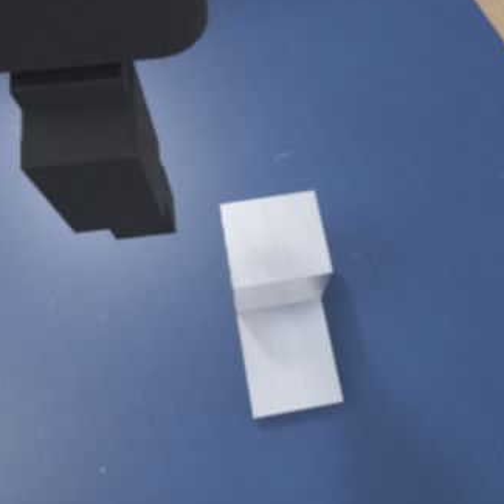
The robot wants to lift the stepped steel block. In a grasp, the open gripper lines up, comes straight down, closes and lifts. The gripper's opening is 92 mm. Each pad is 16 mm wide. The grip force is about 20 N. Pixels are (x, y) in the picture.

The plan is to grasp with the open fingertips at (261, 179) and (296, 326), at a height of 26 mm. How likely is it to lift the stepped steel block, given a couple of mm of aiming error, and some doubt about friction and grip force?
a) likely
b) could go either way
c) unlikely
a
